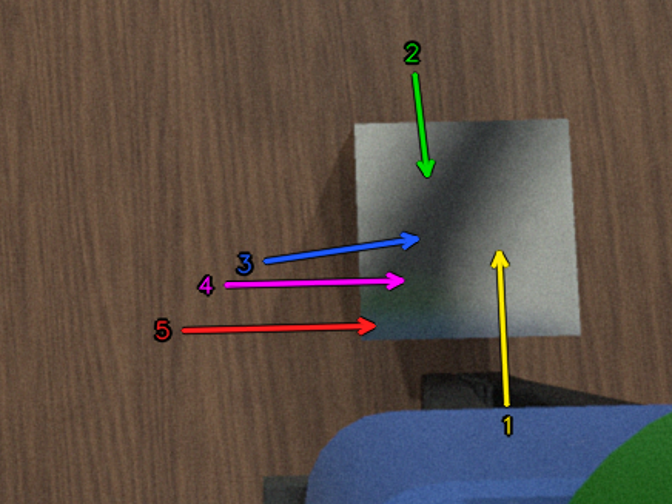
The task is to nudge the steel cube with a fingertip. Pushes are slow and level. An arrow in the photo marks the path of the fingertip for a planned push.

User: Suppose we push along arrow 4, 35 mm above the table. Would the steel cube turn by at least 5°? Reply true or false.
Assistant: true
